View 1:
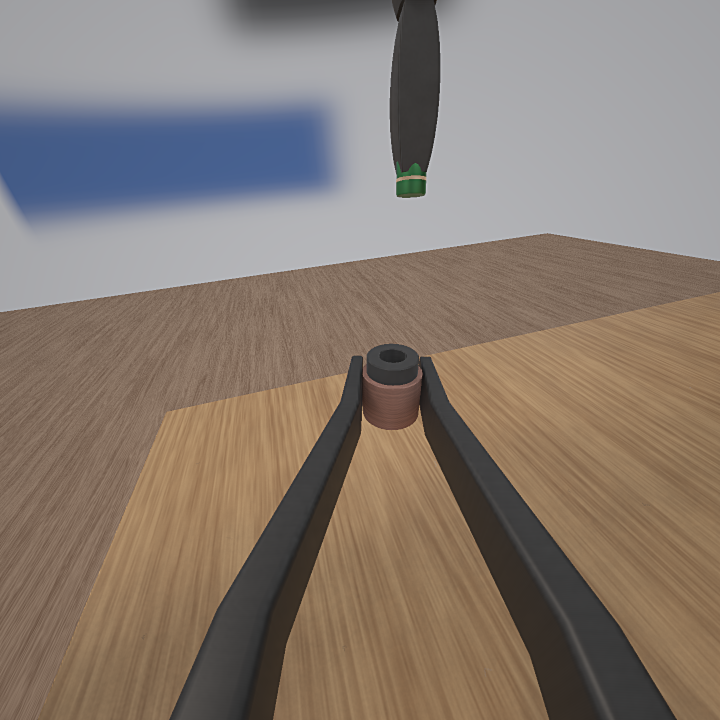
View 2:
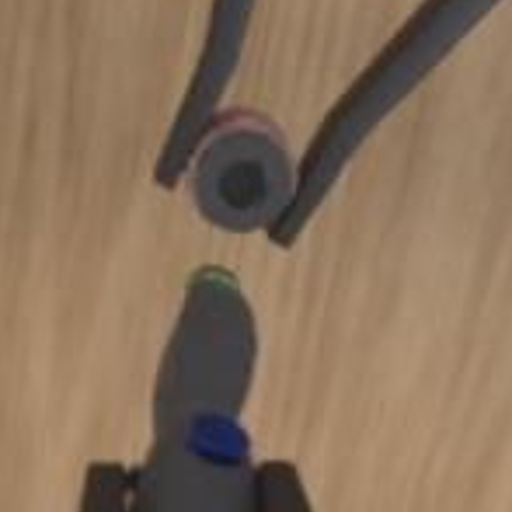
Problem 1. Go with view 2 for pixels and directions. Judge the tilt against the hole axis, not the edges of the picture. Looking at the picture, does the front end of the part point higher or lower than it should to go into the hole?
higher

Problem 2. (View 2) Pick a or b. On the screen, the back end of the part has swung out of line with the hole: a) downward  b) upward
a

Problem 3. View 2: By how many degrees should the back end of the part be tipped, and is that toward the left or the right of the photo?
4°, toward the right.

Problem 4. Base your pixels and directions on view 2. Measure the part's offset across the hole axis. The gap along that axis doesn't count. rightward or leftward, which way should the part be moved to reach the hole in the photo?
rightward

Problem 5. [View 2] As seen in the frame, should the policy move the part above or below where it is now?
Above

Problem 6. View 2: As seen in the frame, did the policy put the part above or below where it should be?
Below

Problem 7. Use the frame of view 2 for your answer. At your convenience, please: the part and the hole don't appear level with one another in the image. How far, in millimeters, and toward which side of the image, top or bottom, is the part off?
Toward the bottom, 5.3 mm
